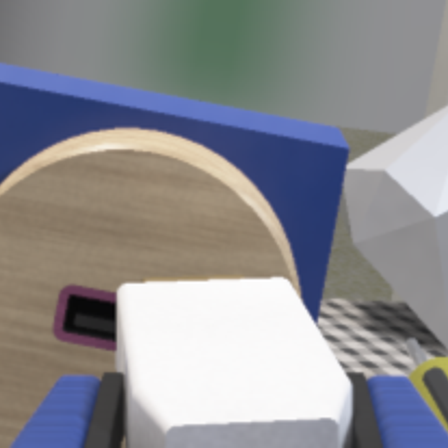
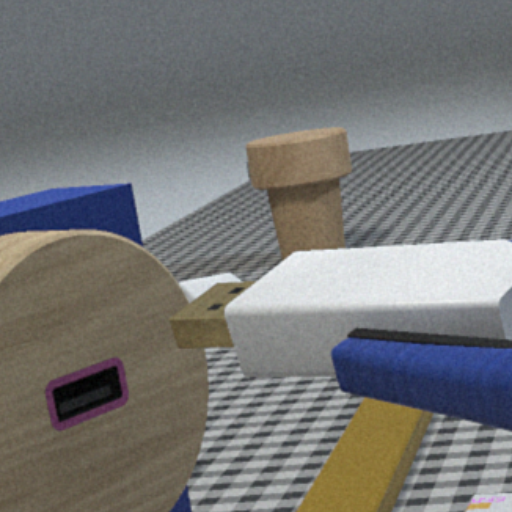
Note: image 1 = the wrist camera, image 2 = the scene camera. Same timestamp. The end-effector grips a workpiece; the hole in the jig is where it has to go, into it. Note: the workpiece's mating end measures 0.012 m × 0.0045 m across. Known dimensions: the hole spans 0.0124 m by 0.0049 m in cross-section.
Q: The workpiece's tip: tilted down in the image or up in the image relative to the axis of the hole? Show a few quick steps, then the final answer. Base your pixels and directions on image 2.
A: Tip at (197, 315)
30 mm back along its center line: (385, 309)
If it were straight, that would be at (370, 318)
The difference has a component of 10.7 px up in the image
At about 8.09 px/mm, that's 10.7 / 8.09 = 1.3 mm
Its rear end leans asin(1.3 / 30) = 2° that way, so its tip points down in the image
Answer: Down

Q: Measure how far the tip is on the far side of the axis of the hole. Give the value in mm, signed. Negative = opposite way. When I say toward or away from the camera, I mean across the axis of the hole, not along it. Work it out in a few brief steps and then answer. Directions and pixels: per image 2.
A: Image 2: tip at (197, 315), hole at (88, 393)
Image 1: tip at (193, 294), hole at (112, 321)
Let g be the gap along the axis, d the offset away from image 2's camera, and s the offset downward in image 2
s ≈ -11.5 mm
In image 2 it looks 13.9 mm out along the axis: 0.66 g + 0.75 d + 0.03 s = 13.9
In image 1 it looks 8.2 mm across the axis (right is positive): 0.97 d - 0.23 s = 8.2
Solving: g = 15.1 mm, d = 5.7 mm
Answer: 5.7

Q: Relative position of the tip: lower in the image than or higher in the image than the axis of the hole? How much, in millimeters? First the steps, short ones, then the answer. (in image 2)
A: Tip at (197, 315), hole at (88, 393)
Gap along the axis ≈ 15.2 mm
Pushed straight in, it lands at (122, 313)
Its miss has a component of 81.3 px up in the image
Scale that way ≈ 7.04 px/mm
Offset = 81.3 / 7.04 = 11.5 mm
Answer: 11.5 mm higher

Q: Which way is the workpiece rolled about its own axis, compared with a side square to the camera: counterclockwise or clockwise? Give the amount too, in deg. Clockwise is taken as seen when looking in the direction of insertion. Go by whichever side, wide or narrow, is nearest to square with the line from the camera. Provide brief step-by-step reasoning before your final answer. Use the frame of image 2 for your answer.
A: Across its tip, its midline runs from (192, 300) to (201, 330)
Square to the camera, that would run from (196, 298) to (197, 331)
So it's rolled about 24° counterclockwise
Answer: 24° counterclockwise

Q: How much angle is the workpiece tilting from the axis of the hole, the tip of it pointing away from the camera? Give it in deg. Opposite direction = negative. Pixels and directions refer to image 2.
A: -6

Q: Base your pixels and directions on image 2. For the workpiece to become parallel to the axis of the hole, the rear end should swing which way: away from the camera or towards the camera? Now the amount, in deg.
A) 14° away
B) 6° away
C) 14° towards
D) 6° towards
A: D

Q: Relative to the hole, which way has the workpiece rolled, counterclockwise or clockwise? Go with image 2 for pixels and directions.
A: Counterclockwise

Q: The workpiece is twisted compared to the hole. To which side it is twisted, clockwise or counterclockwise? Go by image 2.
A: Counterclockwise
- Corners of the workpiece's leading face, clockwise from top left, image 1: (141, 277), (244, 273), (244, 312), (141, 316)
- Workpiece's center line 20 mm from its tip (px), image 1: (212, 350)
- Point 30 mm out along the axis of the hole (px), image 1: (90, 404)
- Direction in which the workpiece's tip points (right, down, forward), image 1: [-0.13, 0.03, 0.99]
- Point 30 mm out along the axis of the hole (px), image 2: (243, 405)
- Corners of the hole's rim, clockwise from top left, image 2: (51, 389), (116, 364), (123, 397), (58, 423)
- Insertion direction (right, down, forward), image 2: [-0.75, -0.06, 0.66]
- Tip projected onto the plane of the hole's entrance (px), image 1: (195, 262)
